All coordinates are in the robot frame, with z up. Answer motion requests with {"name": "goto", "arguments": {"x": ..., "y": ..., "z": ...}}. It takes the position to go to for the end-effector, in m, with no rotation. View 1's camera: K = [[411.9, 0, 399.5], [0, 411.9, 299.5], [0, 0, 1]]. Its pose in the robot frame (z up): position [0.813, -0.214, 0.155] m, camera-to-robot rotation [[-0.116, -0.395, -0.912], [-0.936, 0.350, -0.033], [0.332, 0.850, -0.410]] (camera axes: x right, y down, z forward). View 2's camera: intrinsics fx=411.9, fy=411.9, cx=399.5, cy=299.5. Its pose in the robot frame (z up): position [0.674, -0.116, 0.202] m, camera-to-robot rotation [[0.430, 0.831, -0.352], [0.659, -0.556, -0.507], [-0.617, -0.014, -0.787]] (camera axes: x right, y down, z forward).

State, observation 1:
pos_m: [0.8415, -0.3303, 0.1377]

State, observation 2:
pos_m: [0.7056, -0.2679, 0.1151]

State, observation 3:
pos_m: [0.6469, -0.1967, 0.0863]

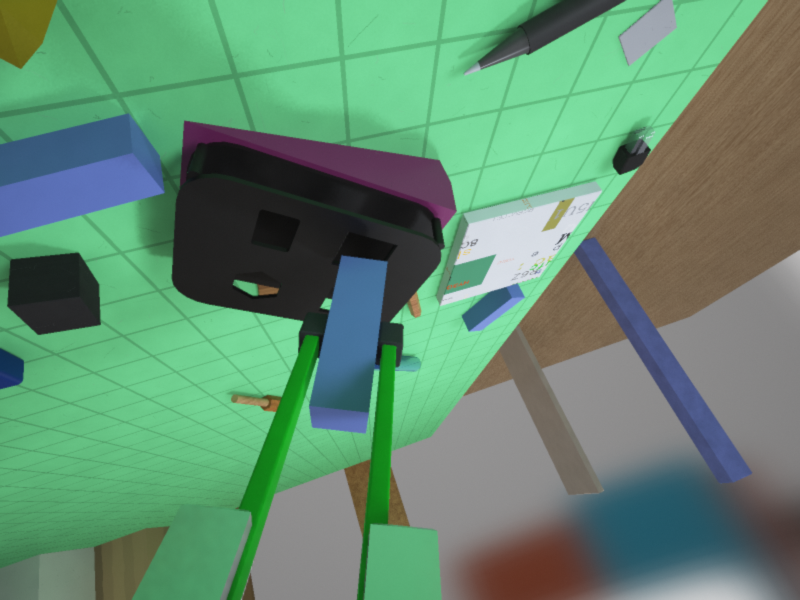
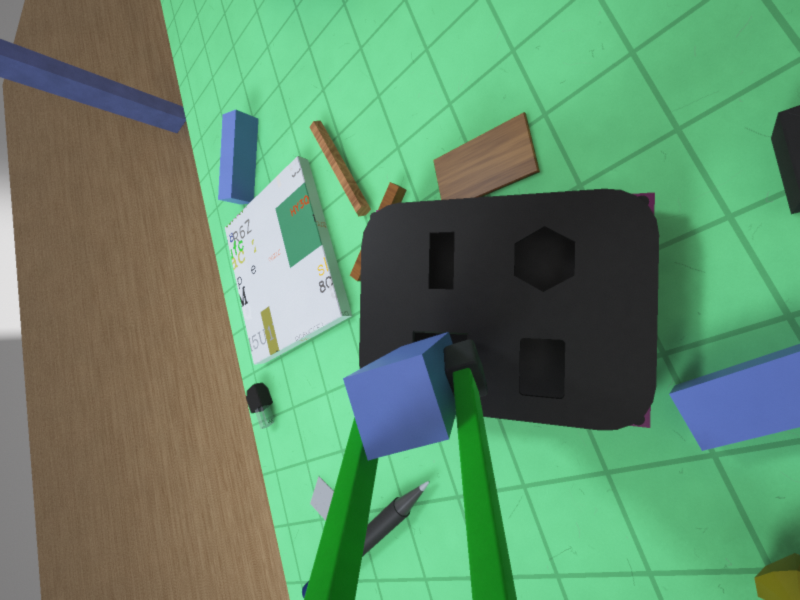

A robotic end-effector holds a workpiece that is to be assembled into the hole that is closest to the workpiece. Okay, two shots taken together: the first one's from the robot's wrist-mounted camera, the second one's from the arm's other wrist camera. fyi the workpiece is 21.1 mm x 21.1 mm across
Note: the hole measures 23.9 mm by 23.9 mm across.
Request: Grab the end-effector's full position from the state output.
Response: [0.6469, -0.1967, 0.0863]
